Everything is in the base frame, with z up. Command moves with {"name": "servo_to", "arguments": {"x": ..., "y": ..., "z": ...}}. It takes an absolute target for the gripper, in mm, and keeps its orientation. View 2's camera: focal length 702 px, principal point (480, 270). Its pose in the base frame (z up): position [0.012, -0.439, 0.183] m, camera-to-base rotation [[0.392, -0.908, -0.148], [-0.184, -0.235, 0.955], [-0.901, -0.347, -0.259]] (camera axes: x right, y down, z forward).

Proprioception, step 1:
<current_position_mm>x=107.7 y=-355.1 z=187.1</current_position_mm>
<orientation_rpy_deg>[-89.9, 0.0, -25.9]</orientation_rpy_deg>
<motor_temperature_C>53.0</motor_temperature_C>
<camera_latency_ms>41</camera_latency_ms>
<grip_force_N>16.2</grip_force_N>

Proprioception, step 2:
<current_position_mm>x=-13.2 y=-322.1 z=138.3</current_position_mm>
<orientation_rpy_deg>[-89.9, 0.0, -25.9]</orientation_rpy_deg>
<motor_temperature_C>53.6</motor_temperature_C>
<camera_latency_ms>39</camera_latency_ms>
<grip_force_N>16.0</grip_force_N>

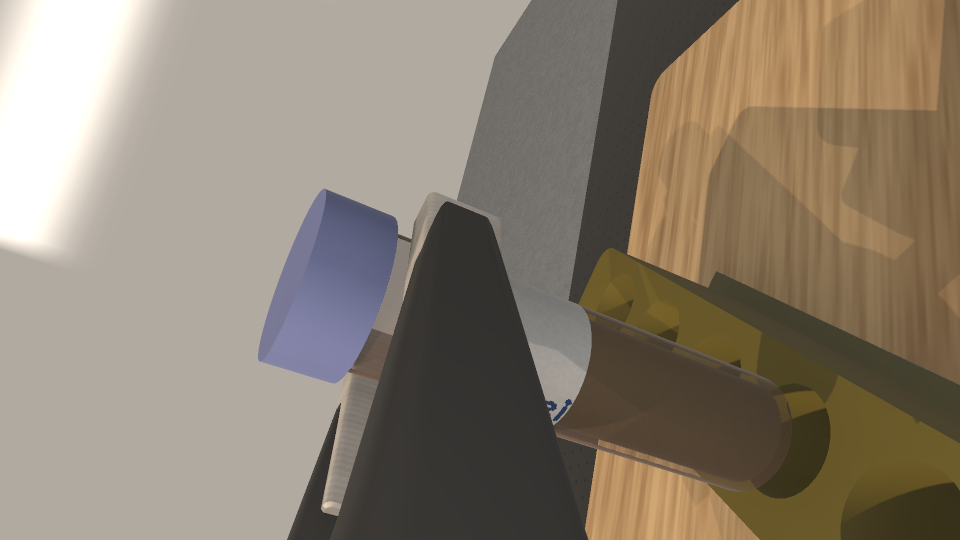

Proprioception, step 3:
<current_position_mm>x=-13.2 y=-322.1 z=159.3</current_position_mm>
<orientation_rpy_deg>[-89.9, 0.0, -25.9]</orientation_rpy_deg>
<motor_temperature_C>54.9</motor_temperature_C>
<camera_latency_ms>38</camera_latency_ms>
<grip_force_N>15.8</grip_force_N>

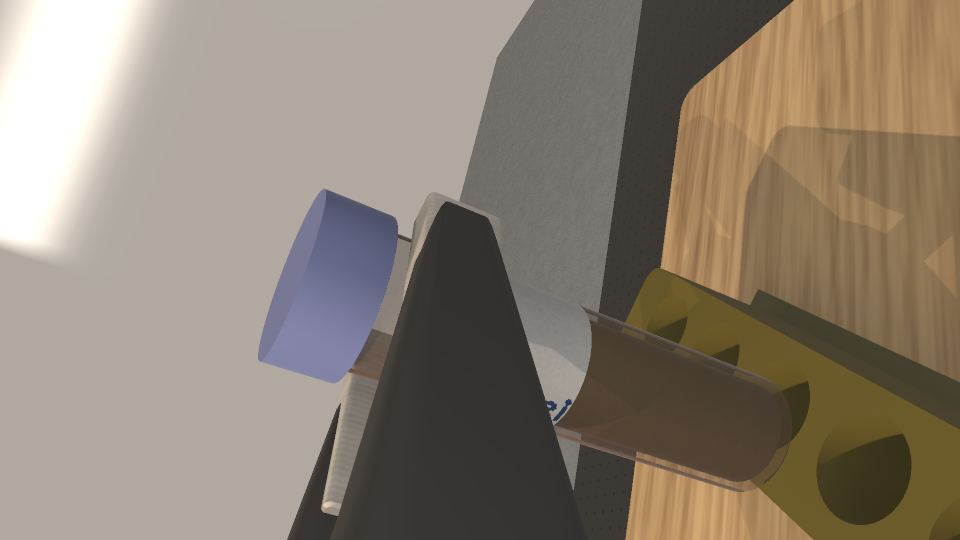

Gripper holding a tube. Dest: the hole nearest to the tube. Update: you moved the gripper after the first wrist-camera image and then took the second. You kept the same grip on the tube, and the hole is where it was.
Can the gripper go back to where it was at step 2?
{"name": "servo_to", "arguments": {"x": -13.2, "y": -322.1, "z": 138.3}}
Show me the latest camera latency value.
38 ms
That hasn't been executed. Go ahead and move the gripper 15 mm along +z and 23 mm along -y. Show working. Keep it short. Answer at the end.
Now at x=-13.2 y=-322.1 z=159.3
Move by x=0.0 y=-23.0 z=15.0
x: -13.2 + 0.0 = -13.2
y: -322.1 - 23.0 = -345.1
z: 159.3 + 15.0 = 174.3
=> {"name": "servo_to", "arguments": {"x": -13.2, "y": -345.1, "z": 174.3}}
